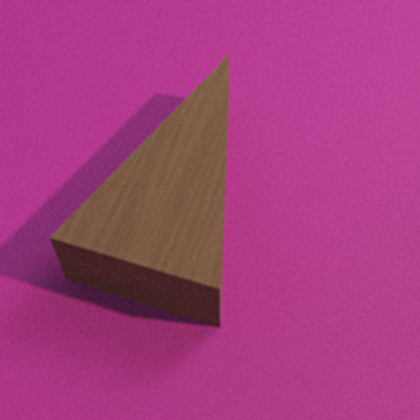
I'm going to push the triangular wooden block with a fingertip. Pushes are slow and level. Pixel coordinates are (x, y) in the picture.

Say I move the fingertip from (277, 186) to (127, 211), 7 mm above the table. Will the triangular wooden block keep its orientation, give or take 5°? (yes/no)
no
